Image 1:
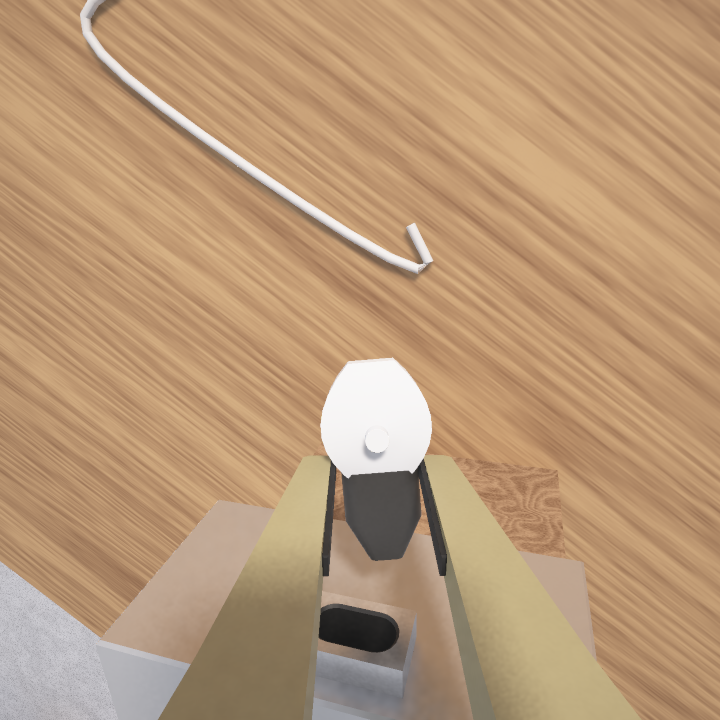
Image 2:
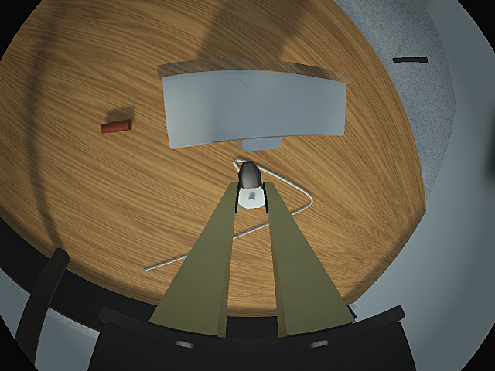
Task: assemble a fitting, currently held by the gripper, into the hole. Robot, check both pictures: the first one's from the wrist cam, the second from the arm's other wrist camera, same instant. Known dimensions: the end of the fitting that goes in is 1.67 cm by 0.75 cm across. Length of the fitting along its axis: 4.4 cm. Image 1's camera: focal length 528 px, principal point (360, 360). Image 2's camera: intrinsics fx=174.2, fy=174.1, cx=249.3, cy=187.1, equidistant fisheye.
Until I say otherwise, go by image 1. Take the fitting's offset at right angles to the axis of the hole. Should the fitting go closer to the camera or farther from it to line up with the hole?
Closer
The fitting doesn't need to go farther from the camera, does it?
No, it doesn't.
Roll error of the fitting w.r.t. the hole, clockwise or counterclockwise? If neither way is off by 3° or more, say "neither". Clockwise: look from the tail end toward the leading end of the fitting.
Counterclockwise
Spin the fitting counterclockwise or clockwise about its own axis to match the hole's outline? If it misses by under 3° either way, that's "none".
Clockwise
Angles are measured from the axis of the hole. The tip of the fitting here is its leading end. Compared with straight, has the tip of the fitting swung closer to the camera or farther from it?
closer
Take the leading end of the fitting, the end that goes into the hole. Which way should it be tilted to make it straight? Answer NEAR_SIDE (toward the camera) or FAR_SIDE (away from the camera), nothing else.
FAR_SIDE
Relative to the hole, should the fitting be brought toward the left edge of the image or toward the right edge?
It should be brought toward the left edge.
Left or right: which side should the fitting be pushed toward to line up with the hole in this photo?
left
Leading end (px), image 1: (386, 556)
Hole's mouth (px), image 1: (354, 626)
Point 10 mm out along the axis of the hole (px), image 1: (353, 591)
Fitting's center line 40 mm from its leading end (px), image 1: (372, 378)
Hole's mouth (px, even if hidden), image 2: (258, 147)
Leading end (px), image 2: (248, 162)
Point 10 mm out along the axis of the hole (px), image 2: (259, 162)
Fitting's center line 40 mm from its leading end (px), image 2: (252, 203)
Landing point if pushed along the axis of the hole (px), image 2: (247, 145)
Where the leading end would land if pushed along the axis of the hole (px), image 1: (387, 596)
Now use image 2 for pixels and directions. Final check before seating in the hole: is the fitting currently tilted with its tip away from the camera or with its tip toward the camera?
It is tilted with its tip 15° toward the camera.
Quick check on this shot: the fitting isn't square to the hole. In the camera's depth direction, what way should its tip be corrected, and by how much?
Away from the camera, 15°
